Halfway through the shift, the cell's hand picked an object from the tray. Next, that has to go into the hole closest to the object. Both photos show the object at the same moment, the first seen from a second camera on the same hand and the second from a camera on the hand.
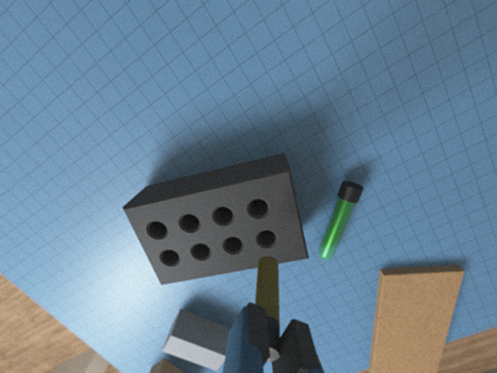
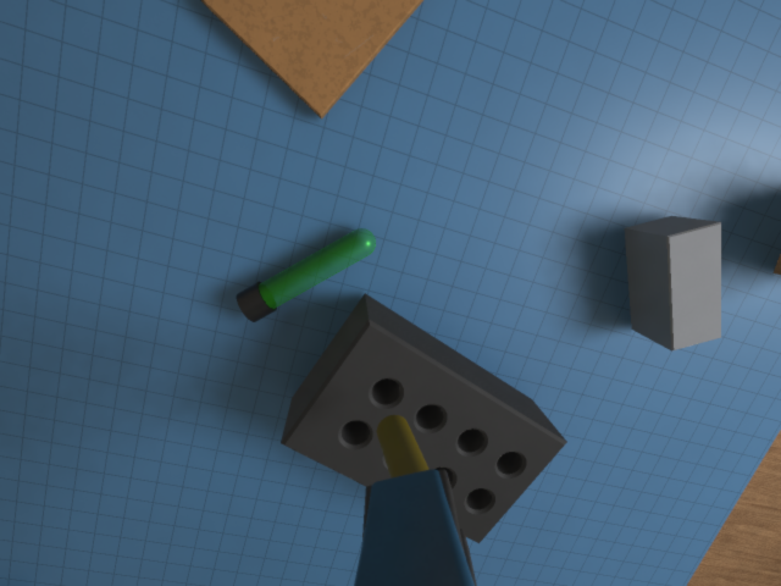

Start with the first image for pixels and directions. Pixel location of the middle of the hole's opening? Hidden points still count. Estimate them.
(266, 239)
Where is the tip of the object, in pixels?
(268, 263)
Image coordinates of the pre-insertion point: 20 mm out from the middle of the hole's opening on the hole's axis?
(267, 261)
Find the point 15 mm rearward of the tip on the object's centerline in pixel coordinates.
(267, 287)
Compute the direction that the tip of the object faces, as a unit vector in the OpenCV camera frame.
[0.09, -0.47, 0.88]
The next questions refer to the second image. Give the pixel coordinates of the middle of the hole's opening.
(386, 393)
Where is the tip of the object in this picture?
(392, 428)
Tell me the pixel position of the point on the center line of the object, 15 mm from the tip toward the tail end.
(403, 458)
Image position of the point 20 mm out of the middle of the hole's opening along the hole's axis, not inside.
(392, 425)
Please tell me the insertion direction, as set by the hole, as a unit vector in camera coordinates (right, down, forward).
[-0.09, -0.26, 0.96]
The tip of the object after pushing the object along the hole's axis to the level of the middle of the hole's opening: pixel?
(386, 393)
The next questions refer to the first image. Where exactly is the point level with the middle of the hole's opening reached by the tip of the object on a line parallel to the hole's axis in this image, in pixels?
(267, 238)
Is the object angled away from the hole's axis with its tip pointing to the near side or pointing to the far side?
near side
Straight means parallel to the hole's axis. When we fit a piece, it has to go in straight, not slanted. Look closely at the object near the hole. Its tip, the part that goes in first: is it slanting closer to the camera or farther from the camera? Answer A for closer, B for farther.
A
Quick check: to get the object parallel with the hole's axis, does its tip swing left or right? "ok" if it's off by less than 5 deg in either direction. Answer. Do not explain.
ok
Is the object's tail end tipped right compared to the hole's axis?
no
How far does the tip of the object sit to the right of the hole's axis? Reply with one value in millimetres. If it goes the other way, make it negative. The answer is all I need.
0
